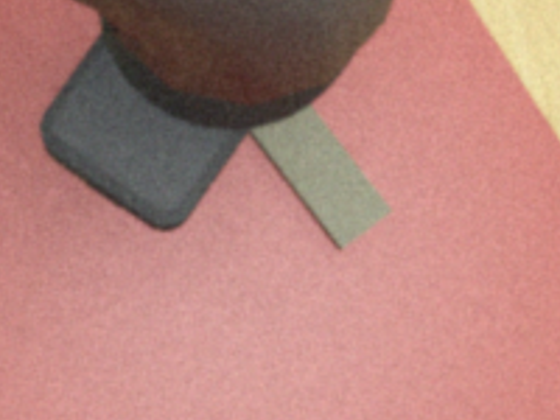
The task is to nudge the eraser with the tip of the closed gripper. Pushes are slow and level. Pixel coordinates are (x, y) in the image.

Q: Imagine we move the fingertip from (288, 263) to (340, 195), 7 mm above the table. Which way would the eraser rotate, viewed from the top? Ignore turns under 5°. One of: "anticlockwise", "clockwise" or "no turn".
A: anticlockwise

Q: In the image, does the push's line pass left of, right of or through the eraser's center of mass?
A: Right of it

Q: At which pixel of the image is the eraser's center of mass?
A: (317, 168)

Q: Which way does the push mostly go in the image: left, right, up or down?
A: up
